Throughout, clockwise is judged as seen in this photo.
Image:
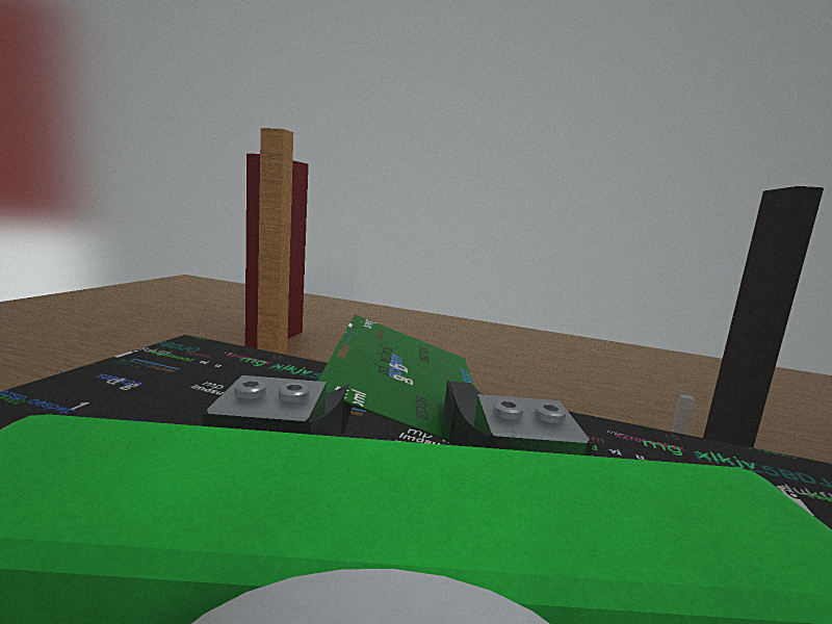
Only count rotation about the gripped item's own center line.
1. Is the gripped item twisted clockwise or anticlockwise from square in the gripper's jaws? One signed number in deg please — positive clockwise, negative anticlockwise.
+17.4
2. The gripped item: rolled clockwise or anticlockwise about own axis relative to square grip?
clockwise
